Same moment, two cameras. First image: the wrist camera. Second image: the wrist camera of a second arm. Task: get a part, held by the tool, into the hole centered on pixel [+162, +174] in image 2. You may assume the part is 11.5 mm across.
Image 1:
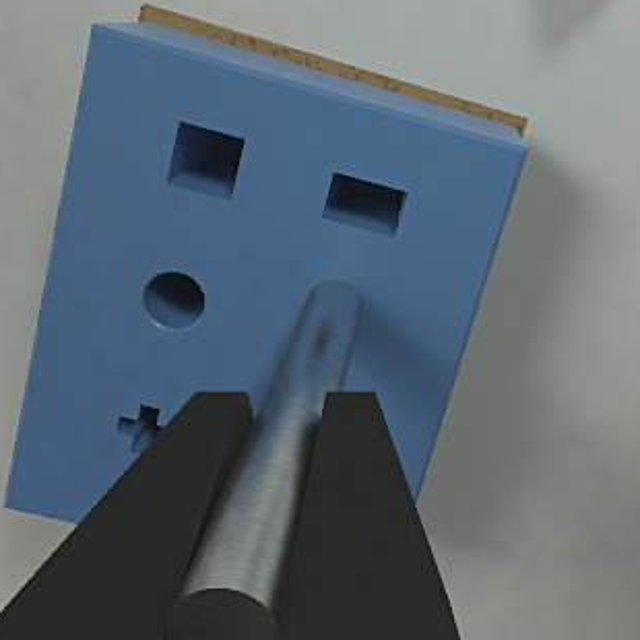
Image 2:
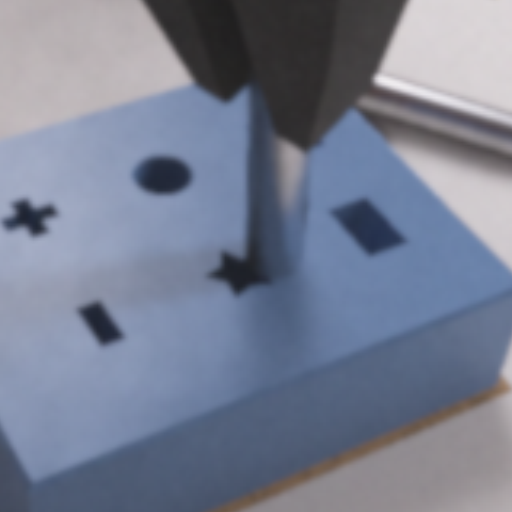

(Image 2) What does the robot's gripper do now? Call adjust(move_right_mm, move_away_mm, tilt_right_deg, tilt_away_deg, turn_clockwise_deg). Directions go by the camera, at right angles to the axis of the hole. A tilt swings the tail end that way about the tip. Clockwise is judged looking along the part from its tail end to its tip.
adjust(-23.6, 21.5, 4, 2, 0)
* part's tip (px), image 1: (334,306)
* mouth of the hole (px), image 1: (174,301)
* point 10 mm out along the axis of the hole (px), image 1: (155,321)
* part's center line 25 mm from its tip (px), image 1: (312,372)
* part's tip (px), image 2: (274,256)
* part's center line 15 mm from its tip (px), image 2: (277,199)
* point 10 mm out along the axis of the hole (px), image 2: (164,136)
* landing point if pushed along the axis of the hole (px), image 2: (274,258)
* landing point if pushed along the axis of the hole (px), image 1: (335,305)
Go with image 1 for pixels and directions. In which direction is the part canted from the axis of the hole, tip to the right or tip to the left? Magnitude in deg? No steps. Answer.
1 degree right
